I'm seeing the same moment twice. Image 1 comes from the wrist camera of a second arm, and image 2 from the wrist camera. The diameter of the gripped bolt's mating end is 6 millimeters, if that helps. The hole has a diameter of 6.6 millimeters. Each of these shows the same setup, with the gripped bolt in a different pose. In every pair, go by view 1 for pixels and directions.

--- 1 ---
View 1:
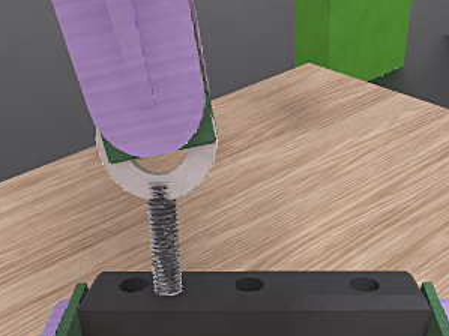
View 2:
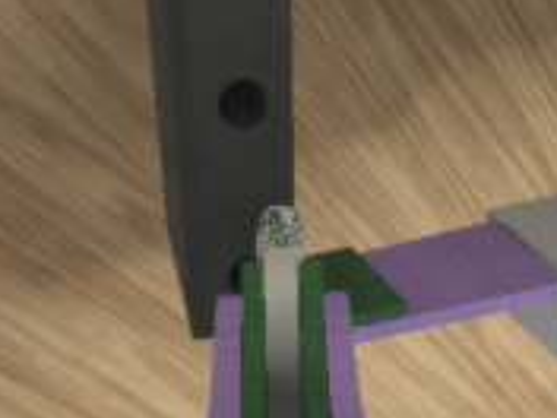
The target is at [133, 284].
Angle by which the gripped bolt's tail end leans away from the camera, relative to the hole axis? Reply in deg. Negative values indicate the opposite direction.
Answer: +10
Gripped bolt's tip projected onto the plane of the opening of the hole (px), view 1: [168, 294]

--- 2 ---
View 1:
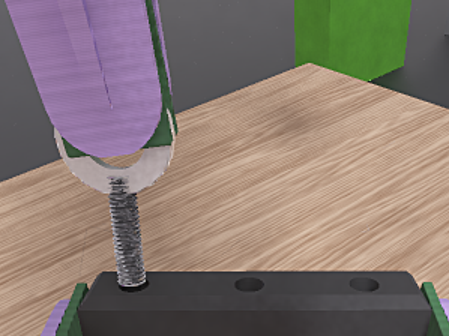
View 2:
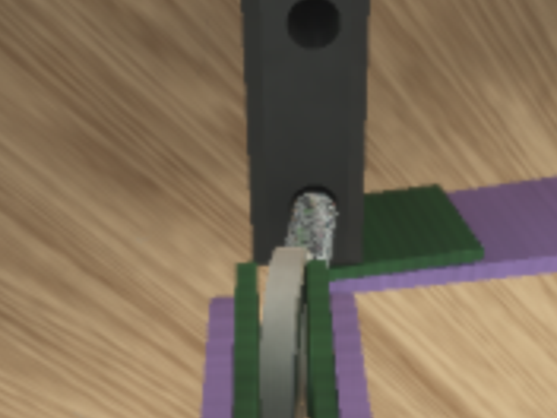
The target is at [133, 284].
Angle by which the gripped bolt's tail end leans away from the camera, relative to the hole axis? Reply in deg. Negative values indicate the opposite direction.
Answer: +8
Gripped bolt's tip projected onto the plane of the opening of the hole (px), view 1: [132, 285]
